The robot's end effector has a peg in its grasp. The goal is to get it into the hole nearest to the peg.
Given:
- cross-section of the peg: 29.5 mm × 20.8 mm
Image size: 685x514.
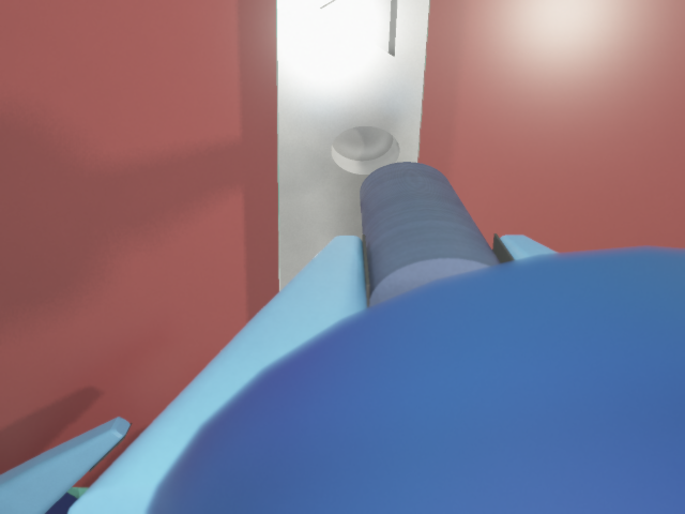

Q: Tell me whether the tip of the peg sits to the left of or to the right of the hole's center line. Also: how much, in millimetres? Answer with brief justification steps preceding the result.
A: Tip at [405, 193], hole at [365, 150]
Gap along the axis ≈ 72.5 mm
Pushed straight in, it lands at [385, 149]
Its miss has a component of 19.8 px to the right
Scale that way ≈ 2.29 px/mm
Offset = 19.8 / 2.29 = 8.6 mm
So: Right, 8.6 mm

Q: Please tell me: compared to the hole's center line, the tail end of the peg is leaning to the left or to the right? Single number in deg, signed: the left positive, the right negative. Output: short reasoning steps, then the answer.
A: Tip at [405, 193]
50 mm back along its center line: [425, 251]
If it were straight, that would be at [430, 248]
The difference has a component of 5.6 px to the left
At about 4.13 px/mm, that's 5.6 / 4.13 = 1.4 mm
Its tail end leans asin(1.4 / 50) = 2° that way, so its tip points to the right
So: 2

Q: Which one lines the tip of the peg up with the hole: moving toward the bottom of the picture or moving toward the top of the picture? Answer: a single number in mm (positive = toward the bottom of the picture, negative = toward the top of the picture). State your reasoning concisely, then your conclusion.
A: Tip at [405, 193], hole at [365, 150]
Gap along the axis ≈ 72.5 mm
Pushed straight in, it lands at [385, 149]
Its miss has a component of 1.3 px toward the top of the picture
Scale that way ≈ 2.28 px/mm
Offset = 1.3 / 2.28 = 0.6 mm
So: 0.6

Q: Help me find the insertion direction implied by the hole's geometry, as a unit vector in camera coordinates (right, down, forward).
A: [-0.02, -0.36, 0.93]

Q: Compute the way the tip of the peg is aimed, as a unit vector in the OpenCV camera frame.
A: [0.01, -0.37, 0.93]
